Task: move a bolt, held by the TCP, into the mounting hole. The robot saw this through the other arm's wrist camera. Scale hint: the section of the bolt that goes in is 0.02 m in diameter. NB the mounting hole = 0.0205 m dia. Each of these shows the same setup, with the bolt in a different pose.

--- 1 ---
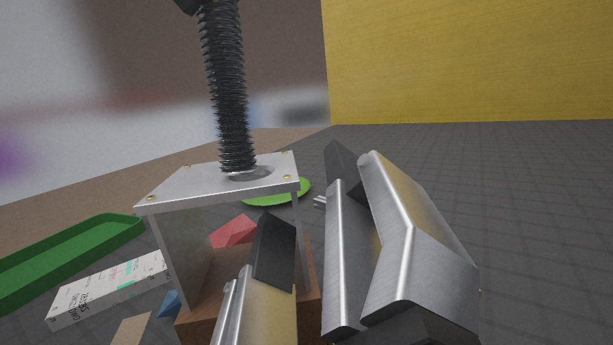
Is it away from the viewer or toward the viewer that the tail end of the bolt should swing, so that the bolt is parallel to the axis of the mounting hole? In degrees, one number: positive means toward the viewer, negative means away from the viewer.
+6.3

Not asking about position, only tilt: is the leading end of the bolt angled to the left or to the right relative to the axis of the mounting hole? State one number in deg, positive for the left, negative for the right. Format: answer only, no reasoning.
+4.7

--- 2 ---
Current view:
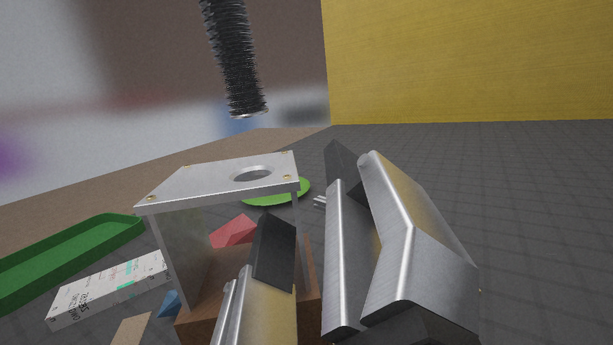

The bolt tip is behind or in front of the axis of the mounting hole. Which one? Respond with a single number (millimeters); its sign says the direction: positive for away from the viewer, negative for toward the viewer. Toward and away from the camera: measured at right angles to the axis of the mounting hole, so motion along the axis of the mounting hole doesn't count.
-1.4

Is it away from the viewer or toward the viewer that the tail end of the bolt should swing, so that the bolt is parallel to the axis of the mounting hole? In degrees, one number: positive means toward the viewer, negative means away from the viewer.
-2.7

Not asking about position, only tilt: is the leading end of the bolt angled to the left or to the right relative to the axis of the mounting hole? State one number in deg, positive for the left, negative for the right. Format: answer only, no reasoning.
-2.7

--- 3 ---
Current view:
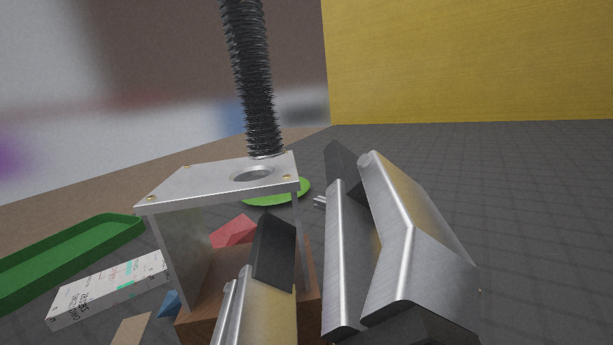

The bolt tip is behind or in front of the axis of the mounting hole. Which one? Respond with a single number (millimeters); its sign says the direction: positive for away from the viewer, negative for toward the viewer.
-2.8

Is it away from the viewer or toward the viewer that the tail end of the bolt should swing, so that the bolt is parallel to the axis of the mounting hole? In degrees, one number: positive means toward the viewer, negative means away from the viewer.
+3.9

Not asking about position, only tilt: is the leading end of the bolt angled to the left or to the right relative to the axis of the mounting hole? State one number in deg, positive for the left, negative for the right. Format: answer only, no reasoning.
+0.5

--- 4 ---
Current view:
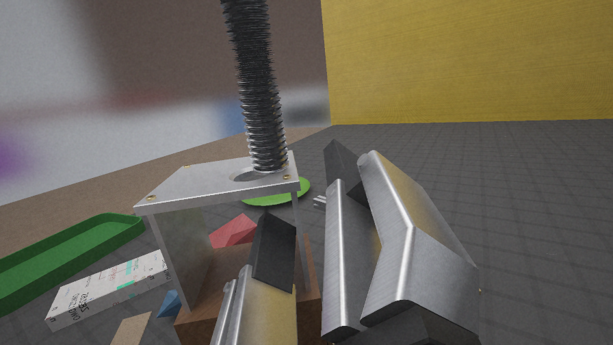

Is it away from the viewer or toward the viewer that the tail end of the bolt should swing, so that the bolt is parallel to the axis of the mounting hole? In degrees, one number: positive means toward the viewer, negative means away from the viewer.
-5.9

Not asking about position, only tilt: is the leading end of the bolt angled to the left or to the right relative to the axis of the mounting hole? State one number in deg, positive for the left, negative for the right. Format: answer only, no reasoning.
+0.7

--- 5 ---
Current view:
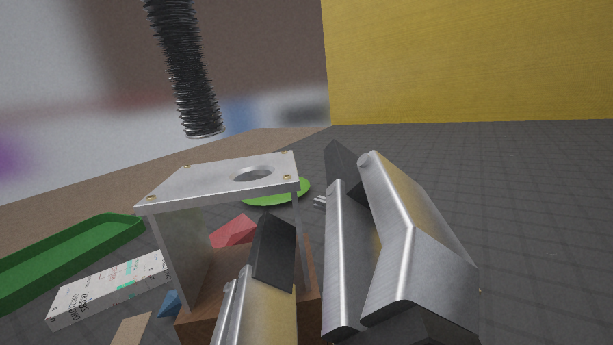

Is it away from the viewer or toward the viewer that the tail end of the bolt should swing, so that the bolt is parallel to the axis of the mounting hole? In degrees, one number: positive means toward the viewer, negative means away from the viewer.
-6.6

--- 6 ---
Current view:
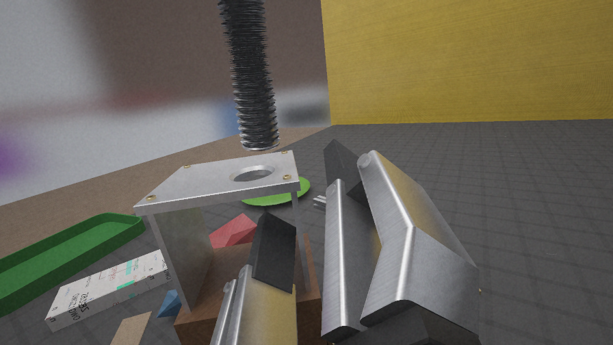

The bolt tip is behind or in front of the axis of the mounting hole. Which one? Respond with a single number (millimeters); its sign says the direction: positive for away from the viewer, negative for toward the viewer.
-2.0

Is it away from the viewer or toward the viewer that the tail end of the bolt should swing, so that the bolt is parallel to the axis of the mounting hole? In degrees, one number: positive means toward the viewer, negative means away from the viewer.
-7.1

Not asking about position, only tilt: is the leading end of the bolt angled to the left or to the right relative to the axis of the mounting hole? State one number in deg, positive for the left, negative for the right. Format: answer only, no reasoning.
+2.4

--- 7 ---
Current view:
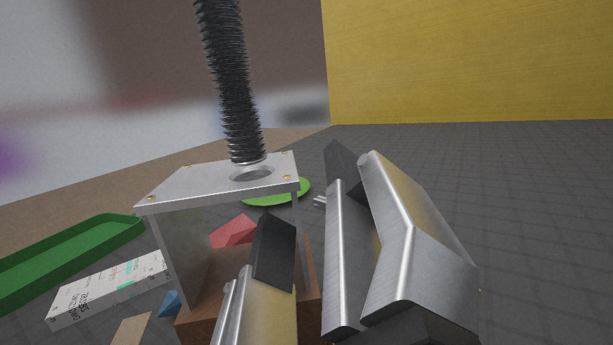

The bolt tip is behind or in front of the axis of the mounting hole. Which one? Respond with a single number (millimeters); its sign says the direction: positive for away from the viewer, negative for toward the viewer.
0.0

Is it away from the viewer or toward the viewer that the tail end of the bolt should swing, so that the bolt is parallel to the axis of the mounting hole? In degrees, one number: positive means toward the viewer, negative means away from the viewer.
0.0

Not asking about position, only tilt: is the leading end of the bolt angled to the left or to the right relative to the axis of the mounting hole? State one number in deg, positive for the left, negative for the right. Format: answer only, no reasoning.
0.0
